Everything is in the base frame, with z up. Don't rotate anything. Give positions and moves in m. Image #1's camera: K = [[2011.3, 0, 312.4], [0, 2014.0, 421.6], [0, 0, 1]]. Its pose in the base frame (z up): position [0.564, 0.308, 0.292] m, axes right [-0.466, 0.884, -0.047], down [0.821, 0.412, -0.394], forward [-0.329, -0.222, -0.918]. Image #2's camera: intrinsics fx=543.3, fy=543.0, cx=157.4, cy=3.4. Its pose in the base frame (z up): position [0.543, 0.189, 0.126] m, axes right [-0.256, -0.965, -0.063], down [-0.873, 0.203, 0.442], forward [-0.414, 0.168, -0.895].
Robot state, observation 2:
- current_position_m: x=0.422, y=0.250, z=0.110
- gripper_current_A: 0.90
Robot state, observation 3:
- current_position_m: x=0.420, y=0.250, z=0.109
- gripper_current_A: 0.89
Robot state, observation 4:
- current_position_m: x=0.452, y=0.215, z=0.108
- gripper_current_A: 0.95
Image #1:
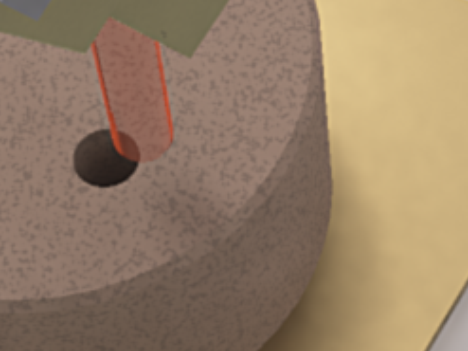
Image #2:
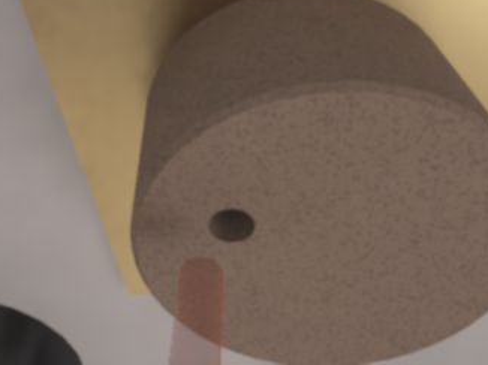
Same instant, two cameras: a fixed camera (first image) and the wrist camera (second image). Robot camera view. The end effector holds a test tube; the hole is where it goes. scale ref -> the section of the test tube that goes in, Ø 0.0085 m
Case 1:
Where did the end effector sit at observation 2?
x=0.422, y=0.250, z=0.110

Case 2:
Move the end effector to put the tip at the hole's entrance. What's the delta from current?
x=0.001, y=-0.007, z=-0.009
